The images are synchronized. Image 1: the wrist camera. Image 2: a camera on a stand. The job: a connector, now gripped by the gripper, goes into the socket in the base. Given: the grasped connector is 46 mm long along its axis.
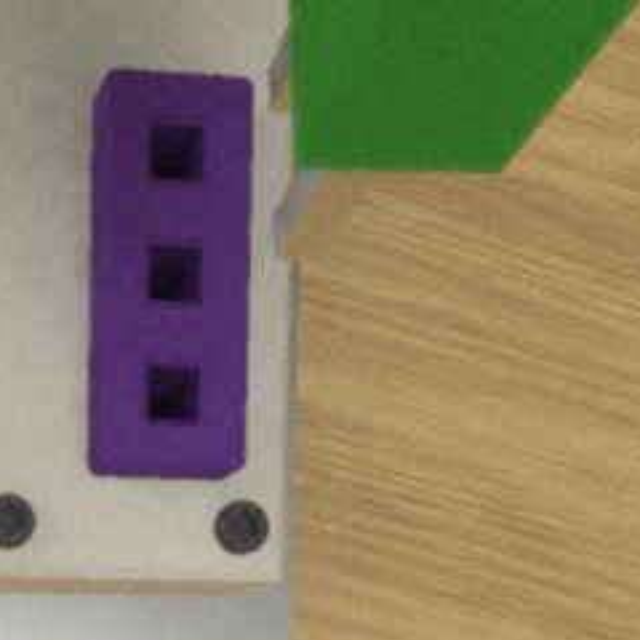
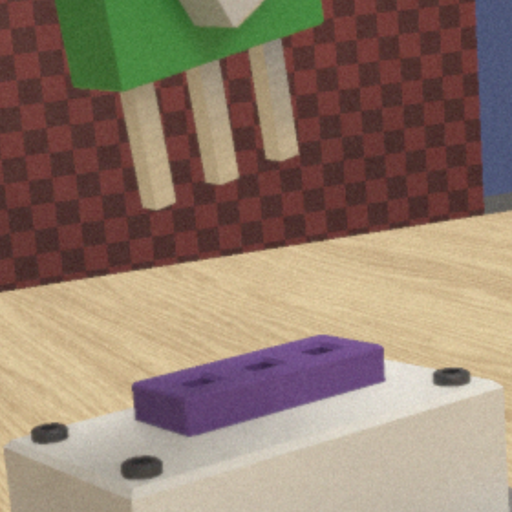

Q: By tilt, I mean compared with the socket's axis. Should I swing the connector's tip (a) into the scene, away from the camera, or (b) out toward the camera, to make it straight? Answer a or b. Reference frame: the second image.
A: b
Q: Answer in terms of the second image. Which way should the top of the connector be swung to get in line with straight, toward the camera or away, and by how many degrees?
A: Away from the camera, 10°
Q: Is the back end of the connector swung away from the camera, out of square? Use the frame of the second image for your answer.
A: No
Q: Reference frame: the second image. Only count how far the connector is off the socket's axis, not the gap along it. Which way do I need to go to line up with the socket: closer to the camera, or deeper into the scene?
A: Deeper into the scene.
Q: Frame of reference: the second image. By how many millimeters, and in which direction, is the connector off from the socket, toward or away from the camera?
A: 3 mm toward the camera
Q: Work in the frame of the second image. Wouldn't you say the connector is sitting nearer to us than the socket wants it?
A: Yes
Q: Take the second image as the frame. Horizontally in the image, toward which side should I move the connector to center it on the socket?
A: The right.
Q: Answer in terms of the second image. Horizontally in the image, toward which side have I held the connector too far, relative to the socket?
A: The left.
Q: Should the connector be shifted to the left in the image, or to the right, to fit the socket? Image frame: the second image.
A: It should be shifted to the right.
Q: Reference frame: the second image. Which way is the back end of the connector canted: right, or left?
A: It's canted left.
